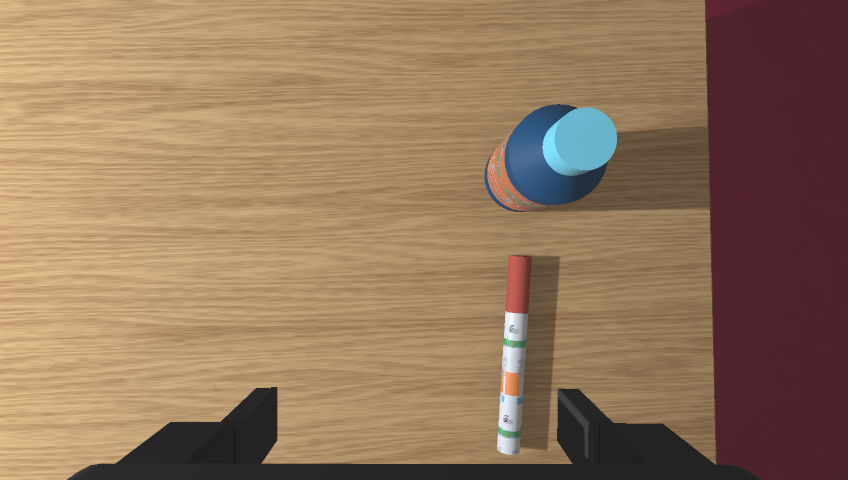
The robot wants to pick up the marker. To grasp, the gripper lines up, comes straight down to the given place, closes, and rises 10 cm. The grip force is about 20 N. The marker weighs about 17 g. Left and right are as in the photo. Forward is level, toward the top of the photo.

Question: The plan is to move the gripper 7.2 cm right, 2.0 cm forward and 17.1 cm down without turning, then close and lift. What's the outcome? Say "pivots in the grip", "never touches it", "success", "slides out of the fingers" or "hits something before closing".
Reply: success
